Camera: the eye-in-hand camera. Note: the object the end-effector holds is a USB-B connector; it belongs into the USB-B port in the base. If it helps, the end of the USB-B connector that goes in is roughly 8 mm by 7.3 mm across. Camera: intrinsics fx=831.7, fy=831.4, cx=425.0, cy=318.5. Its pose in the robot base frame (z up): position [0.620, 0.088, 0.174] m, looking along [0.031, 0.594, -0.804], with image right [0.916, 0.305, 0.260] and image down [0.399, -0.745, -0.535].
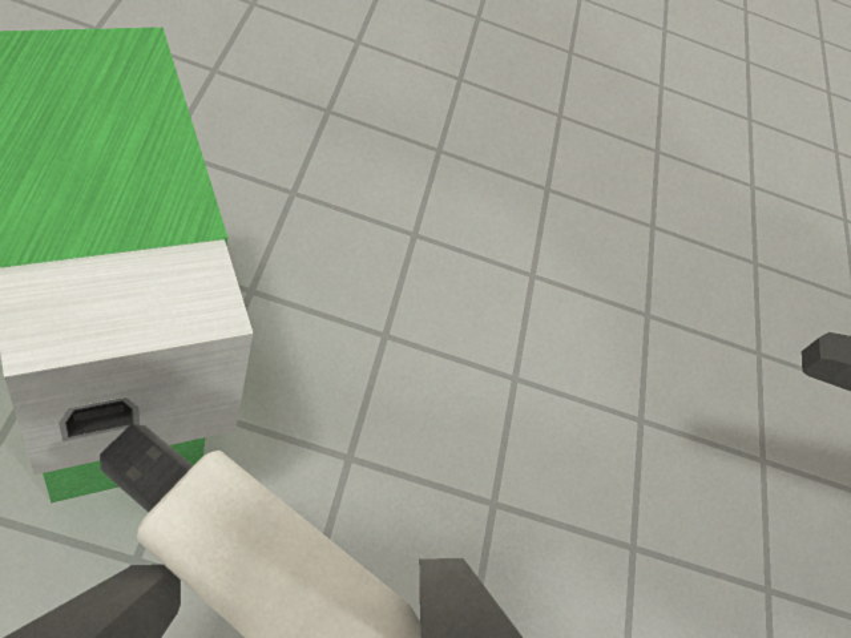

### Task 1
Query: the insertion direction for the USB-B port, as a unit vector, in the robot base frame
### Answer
[-0.64, 0.77, 0.00]
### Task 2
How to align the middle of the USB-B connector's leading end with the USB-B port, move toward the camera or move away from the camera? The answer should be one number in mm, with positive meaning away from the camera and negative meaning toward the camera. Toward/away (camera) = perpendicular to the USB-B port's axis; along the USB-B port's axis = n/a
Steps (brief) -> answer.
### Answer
Tip at (123, 448), USB-B port at (99, 418)
Gap along the axis ≈ 4.2 mm
Pushed straight in, it lands at (118, 421)
Its miss has a component of 6.9 px away from the camera
Scale that way ≈ 3.2 px/mm
Offset = 6.9 / 3.2 = 2.2 mm
So: -2.2
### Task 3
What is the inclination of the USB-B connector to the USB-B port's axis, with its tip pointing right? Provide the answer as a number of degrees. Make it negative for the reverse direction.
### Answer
-30
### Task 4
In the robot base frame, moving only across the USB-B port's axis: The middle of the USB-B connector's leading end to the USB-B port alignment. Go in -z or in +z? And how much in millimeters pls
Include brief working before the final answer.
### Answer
Move right ≈ -2.2 mm, along [0.77, 0.64, 0.04]
Move away from the camera ≈ -2.2 mm, along [0.03, 0.03, -1.00]
z: -2.2 × 0.04 + -2.2 × -1.0 = 2.1 mm
So: 2.1 mm +z
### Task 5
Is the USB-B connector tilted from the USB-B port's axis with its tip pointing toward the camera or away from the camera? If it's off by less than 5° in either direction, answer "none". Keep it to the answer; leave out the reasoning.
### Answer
away
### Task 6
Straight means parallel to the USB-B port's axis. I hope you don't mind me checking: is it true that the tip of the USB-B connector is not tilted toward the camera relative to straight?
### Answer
Yes
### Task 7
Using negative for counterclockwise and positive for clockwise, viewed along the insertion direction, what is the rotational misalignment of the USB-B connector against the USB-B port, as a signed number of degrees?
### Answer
-16°
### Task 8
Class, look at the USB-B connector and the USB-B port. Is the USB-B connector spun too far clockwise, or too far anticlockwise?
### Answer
anticlockwise
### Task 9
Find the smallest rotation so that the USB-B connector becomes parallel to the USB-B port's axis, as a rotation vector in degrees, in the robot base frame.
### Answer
[8, 7, -30]
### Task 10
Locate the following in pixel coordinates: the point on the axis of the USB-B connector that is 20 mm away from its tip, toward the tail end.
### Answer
(228, 538)
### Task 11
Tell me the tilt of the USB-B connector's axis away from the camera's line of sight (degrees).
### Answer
61
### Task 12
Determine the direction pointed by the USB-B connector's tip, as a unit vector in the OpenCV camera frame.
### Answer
[-0.79, -0.53, 0.31]
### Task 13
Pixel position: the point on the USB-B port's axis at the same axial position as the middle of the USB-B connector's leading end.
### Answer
(105, 445)
